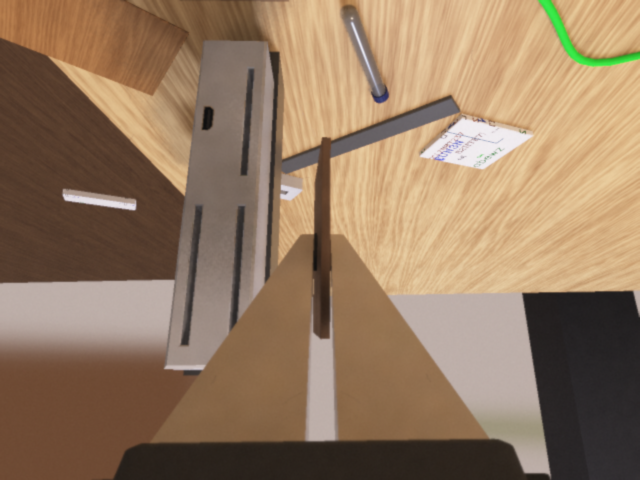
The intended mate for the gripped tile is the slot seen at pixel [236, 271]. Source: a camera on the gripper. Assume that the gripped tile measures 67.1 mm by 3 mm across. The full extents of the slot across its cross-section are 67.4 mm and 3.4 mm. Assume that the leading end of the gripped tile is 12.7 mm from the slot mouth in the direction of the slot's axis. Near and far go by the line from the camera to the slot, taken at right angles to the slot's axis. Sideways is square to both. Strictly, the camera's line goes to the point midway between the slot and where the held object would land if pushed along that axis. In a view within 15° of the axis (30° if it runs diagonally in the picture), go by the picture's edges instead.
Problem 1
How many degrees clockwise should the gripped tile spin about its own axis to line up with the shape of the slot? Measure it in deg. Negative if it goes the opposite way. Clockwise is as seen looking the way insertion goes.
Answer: 0

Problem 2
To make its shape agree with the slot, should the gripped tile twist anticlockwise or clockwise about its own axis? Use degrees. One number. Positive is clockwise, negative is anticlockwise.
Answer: 0

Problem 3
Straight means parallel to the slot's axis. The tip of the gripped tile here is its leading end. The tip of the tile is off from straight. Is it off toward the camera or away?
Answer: away

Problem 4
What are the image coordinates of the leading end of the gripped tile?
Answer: (317, 255)

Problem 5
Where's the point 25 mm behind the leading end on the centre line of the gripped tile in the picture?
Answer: (320, 246)

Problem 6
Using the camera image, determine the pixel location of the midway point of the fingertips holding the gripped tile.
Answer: (322, 240)

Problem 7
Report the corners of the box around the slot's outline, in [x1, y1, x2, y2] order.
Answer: [227, 205, 244, 344]

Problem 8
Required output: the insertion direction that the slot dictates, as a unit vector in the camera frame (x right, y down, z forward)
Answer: [-0.03, 0.32, 0.95]

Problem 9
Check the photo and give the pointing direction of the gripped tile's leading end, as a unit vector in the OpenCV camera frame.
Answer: [-0.10, 0.18, 0.98]

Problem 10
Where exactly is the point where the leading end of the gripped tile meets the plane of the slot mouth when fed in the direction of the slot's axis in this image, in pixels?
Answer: (317, 262)

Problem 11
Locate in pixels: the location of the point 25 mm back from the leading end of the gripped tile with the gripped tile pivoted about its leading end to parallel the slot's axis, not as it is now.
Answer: (316, 237)
